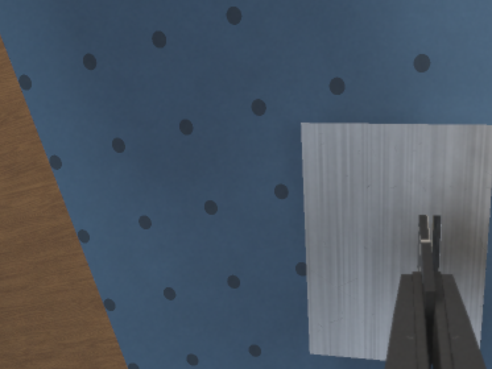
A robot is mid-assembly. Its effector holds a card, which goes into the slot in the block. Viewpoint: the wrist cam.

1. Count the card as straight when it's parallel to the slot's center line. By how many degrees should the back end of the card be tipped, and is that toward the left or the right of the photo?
10°, toward the left.

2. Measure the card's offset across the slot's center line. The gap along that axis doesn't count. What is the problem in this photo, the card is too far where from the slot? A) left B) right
B

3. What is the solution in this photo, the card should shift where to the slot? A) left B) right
A

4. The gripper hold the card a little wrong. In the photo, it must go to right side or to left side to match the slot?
Left side

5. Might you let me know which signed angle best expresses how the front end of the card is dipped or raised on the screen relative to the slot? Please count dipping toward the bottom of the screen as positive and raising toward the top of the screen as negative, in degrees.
-20°

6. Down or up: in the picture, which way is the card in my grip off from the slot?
up

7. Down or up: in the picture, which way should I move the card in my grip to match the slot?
down
